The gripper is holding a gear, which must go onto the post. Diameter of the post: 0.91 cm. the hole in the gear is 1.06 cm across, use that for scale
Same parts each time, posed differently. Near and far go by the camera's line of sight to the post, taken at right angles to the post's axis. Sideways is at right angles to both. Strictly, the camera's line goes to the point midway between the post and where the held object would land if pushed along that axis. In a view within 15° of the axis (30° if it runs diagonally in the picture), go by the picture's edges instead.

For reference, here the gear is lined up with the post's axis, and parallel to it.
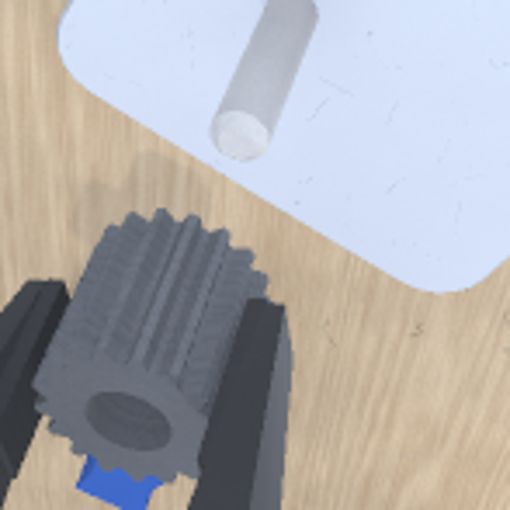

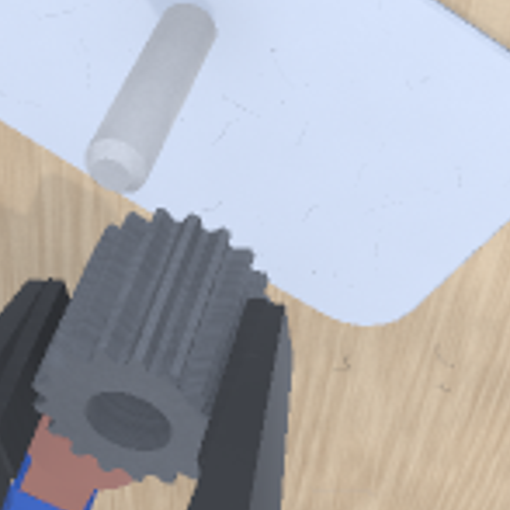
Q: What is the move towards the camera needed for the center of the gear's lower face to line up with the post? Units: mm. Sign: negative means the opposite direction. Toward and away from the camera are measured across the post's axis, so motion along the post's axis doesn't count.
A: 1.4

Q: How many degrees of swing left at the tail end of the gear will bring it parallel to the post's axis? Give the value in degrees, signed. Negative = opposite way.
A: 0

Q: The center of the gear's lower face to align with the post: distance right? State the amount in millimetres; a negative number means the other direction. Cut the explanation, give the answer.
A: -13.8

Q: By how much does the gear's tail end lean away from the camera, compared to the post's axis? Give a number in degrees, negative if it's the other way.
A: 0

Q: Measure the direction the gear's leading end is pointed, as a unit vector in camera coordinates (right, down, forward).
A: [0.05, -0.63, 0.78]

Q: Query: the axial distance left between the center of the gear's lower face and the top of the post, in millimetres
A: 10.1

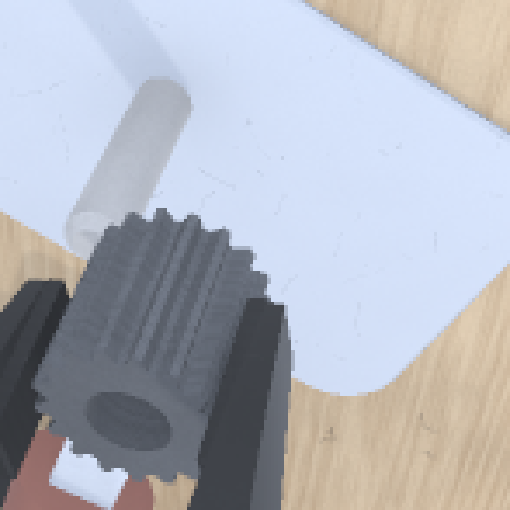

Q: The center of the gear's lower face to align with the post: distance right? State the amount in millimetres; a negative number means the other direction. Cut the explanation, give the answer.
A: -12.5

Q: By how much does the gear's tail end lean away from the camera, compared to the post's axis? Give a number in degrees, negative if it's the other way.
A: 4

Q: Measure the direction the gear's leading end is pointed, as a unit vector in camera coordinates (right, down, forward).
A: [0.05, -0.63, 0.78]

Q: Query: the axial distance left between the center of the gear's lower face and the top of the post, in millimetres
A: 4.8

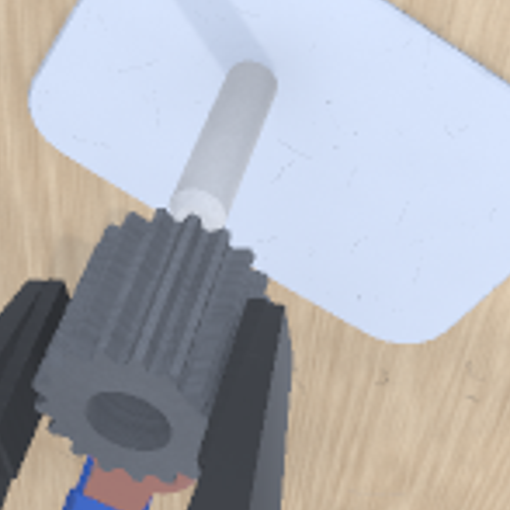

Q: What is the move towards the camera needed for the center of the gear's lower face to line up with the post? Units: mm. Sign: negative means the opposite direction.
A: -14.4

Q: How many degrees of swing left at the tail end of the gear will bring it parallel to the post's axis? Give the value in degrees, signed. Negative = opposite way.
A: 0

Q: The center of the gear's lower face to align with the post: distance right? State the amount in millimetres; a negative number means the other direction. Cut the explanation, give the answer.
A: -1.4

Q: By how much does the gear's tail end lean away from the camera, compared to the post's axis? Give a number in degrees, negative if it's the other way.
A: 0

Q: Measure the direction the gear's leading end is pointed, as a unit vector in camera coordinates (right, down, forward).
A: [0.05, -0.63, 0.78]

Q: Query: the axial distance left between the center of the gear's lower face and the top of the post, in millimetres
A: 24.6

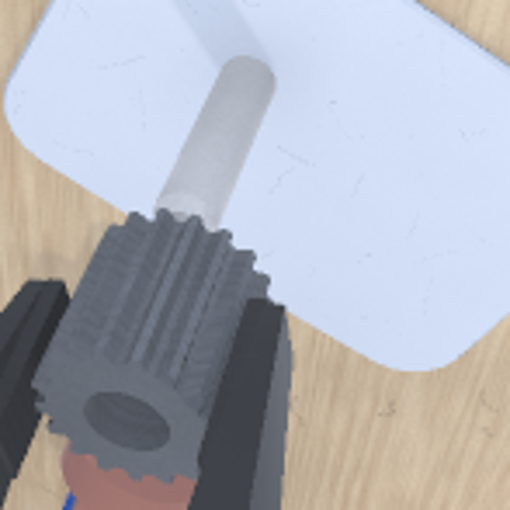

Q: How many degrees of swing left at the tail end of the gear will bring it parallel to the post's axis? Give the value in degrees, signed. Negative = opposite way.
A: 0

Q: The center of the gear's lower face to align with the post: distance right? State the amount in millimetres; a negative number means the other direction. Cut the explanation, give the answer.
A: -2.9

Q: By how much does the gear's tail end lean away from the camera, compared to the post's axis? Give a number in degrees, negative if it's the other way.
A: 2

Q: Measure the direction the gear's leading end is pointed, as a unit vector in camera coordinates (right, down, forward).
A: [0.07, -0.63, 0.77]

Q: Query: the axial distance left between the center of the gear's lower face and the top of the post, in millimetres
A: 9.3

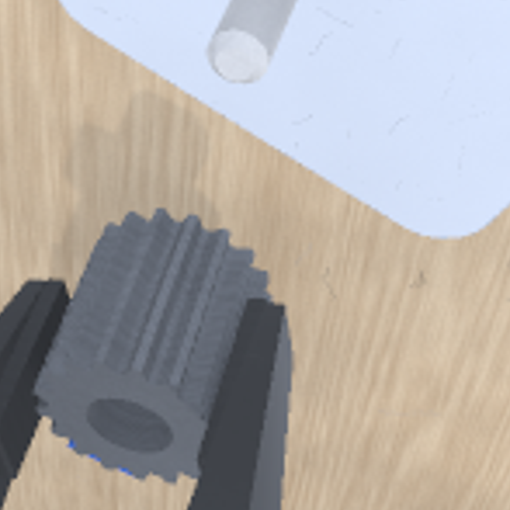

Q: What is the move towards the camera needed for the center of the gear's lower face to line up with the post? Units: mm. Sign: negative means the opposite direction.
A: 10.9

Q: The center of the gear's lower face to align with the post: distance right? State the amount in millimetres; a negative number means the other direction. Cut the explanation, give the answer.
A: -4.6

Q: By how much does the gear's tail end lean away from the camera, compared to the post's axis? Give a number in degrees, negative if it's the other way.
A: 3

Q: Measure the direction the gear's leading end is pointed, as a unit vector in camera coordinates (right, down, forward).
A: [0.06, -0.68, 0.73]

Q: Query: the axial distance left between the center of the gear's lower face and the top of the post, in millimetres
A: 29.6

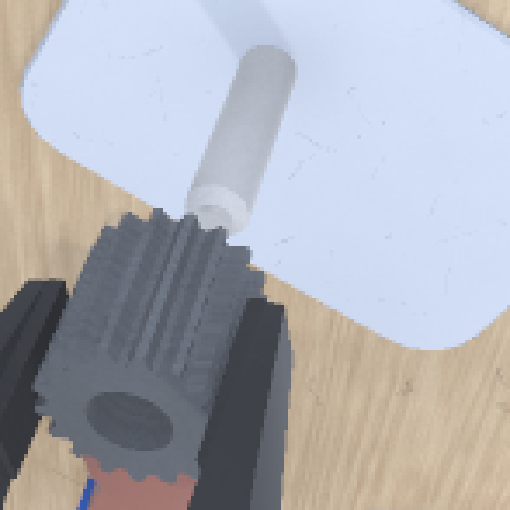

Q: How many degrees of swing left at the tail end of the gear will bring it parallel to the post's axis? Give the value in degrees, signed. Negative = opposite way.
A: 0

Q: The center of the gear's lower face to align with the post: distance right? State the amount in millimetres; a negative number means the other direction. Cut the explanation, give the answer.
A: 1.8

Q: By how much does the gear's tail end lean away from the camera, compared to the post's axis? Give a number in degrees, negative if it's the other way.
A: 0

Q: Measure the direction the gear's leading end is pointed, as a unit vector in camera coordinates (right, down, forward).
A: [0.02, -0.63, 0.78]

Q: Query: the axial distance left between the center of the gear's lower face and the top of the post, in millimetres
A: 11.9
